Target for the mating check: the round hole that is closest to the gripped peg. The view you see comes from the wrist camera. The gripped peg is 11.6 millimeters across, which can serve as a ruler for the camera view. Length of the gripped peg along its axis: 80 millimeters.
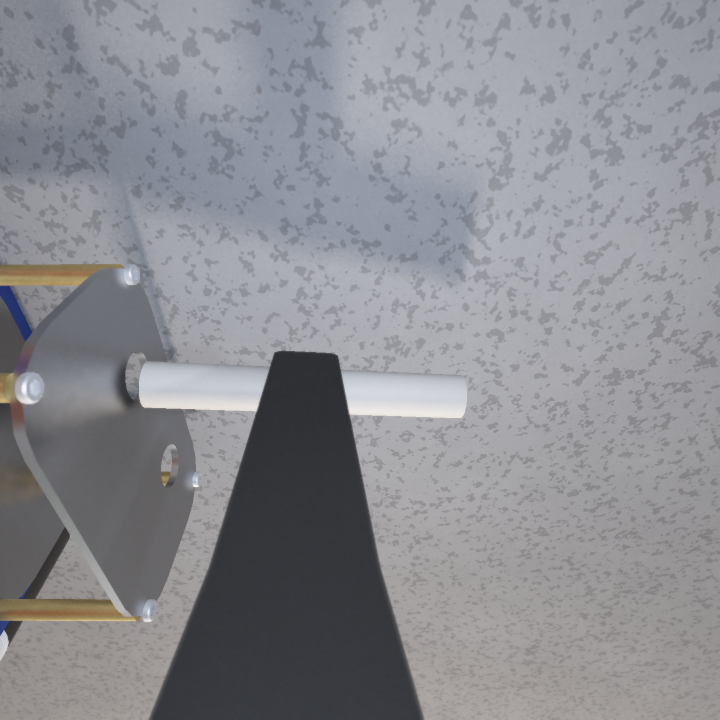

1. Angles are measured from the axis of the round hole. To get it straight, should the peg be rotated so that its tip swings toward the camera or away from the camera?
Away from the camera
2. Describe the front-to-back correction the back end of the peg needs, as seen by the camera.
Leaning toward the camera
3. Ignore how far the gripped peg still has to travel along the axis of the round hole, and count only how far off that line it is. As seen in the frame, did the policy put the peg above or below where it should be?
Below
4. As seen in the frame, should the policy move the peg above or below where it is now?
Above
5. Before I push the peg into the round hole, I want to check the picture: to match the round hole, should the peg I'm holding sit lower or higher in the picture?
higher
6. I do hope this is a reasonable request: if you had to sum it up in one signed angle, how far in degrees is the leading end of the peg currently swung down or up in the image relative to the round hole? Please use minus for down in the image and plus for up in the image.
+2.5°
